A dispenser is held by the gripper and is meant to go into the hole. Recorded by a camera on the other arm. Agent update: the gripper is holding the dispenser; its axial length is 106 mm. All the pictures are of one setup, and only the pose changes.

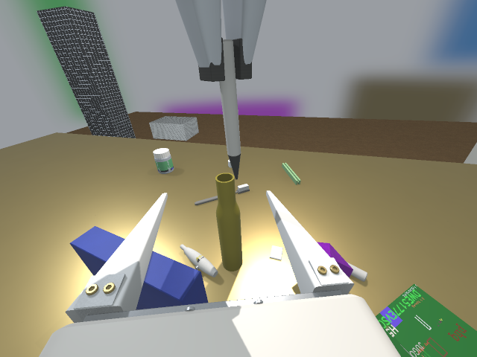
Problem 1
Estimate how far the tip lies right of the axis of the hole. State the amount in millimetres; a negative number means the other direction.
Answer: 11.0
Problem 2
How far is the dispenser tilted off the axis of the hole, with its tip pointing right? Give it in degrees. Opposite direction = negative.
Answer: 2
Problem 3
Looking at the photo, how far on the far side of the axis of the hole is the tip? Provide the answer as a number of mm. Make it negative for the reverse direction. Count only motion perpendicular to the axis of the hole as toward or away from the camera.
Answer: -8.9
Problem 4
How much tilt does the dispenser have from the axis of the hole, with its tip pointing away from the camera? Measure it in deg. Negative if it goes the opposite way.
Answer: 1
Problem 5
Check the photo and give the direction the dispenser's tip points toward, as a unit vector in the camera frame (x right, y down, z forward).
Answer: [0.07, 0.84, 0.54]

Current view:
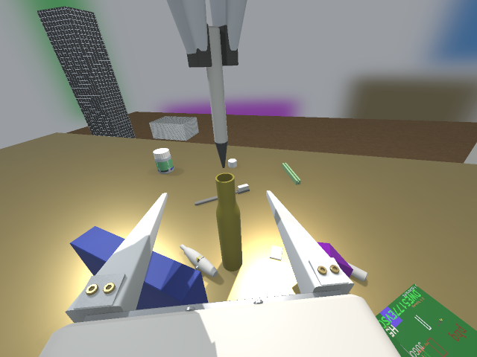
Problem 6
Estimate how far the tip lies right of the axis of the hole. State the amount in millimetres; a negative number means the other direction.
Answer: -0.3
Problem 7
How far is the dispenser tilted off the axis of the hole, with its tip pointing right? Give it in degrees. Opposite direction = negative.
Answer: 0
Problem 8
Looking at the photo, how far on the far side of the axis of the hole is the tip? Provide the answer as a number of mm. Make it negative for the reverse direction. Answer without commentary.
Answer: 0.5
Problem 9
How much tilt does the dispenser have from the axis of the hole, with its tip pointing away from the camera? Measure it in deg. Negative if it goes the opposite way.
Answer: 0
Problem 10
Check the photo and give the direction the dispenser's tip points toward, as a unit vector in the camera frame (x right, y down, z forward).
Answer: [0.04, 0.85, 0.52]

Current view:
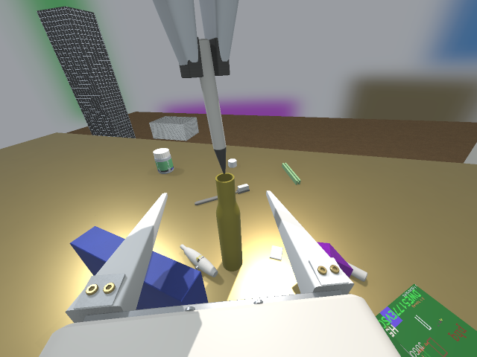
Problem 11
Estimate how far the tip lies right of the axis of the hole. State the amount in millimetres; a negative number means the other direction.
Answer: -0.1
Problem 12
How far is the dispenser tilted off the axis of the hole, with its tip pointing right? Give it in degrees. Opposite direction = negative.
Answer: 4
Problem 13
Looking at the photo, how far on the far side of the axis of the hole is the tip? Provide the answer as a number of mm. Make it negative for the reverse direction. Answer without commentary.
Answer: 0.1
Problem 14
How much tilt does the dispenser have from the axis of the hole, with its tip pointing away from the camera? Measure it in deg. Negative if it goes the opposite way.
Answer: -2
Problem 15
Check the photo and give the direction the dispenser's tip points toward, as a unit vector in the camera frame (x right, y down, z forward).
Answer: [0.12, 0.86, 0.49]

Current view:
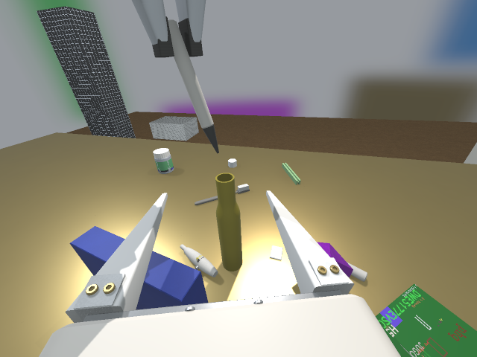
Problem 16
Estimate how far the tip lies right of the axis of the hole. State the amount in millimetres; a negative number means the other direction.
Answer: -4.2
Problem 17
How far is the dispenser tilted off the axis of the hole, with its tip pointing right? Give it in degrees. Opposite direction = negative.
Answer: 15
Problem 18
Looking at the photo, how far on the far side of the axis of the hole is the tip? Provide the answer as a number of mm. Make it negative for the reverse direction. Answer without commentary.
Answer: 9.6
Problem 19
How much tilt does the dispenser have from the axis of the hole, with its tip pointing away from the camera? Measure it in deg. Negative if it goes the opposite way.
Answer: -10
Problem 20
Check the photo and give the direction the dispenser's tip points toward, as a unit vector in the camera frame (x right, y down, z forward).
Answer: [0.31, 0.87, 0.38]

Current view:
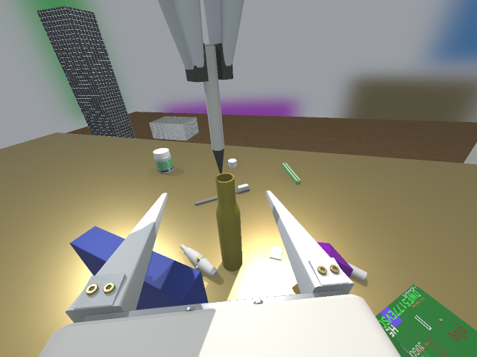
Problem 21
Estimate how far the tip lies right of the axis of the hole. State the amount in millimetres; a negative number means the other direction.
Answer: -3.5
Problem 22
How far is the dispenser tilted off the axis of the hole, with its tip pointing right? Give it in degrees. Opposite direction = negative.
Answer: 0
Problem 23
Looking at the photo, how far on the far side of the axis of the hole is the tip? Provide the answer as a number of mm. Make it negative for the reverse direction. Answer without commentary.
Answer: 6.6
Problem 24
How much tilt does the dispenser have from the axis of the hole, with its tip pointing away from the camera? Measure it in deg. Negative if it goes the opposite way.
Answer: 0
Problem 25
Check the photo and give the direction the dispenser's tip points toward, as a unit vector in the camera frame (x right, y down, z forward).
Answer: [0.04, 0.86, 0.51]

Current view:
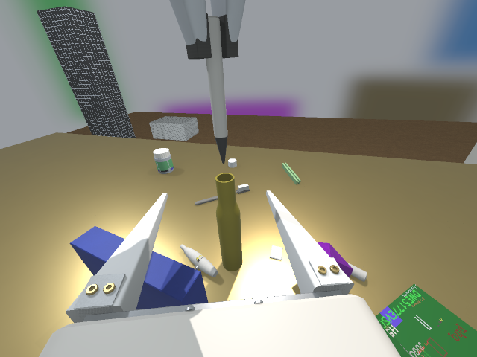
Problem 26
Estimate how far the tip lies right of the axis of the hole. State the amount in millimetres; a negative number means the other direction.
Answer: 0.0
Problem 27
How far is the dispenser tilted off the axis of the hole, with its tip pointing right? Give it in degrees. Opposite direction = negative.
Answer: 0
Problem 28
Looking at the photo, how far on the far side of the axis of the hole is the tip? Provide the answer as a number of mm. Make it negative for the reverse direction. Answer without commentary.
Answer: 0.0
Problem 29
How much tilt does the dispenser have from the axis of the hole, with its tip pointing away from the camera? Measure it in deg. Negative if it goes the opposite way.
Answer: 0
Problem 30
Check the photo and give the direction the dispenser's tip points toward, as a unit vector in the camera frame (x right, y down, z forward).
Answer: [0.04, 0.85, 0.52]
